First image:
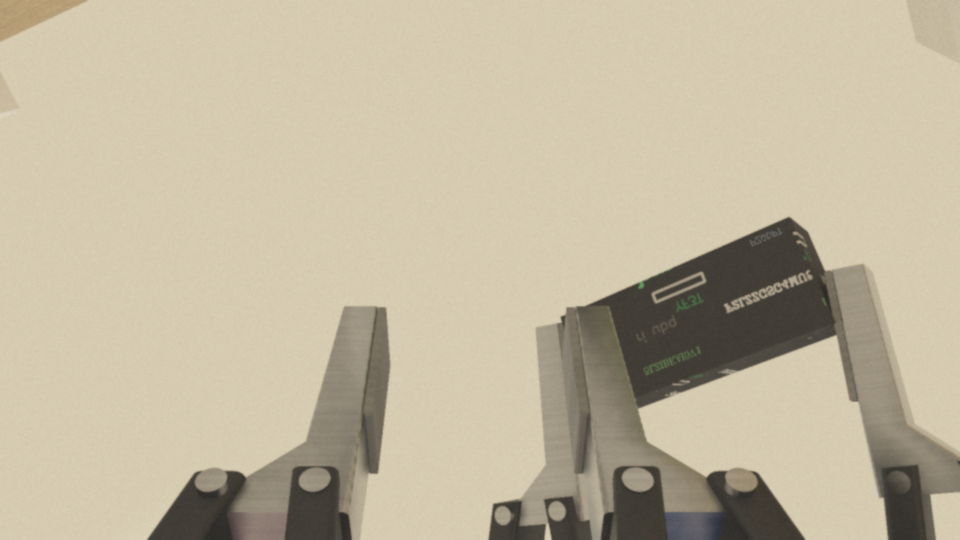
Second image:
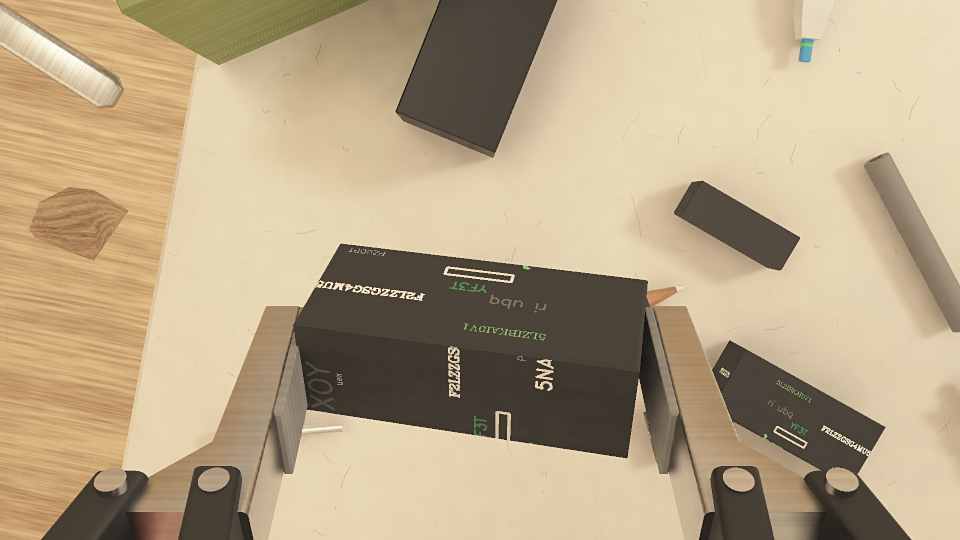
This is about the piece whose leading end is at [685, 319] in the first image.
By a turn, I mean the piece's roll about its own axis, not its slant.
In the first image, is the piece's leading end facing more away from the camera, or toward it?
Toward
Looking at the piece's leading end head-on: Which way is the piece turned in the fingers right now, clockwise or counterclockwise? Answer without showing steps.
Counterclockwise
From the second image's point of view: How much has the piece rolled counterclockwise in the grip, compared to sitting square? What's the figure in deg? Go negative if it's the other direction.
-12
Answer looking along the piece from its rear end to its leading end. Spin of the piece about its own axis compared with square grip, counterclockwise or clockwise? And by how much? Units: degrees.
Clockwise, 12°
